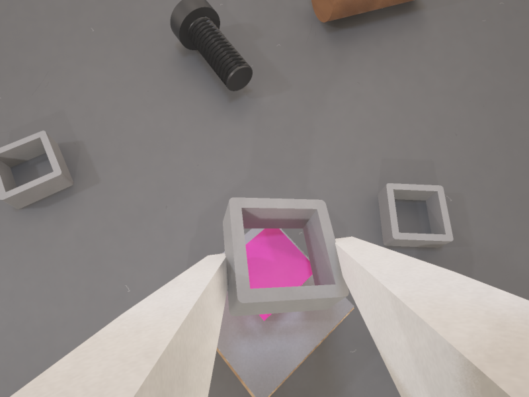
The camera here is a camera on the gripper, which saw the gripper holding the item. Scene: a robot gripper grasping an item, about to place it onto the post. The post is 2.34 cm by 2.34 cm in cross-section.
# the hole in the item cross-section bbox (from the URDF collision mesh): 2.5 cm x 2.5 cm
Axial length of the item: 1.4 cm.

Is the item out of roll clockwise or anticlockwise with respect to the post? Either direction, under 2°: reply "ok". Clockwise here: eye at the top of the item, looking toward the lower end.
Clockwise
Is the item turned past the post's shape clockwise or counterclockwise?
clockwise
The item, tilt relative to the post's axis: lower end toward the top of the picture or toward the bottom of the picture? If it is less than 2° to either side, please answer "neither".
Down
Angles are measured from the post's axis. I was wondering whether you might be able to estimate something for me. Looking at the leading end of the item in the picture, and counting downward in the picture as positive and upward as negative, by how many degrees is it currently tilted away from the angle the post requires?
+10.7°
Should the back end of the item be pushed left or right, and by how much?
Left, 12.0°
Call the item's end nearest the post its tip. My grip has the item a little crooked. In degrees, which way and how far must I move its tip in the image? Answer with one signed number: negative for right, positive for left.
-12.0°
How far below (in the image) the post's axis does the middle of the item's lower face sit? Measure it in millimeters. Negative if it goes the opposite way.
+0.4
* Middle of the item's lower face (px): (274, 262)
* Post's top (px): (270, 266)
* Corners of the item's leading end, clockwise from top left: (222, 219), (310, 219), (330, 309), (229, 316)
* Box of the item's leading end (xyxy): [222, 219, 330, 316]
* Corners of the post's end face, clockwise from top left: (223, 263), (272, 221), (317, 269), (268, 316)
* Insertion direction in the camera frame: [-0.04, 0.39, 0.92]
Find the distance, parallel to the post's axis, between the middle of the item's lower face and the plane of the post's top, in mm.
Unclear when looking along the axis: probably 4 to 17 mm. A side view would settle it.
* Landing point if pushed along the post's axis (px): (272, 267)
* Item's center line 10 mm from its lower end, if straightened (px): (276, 255)
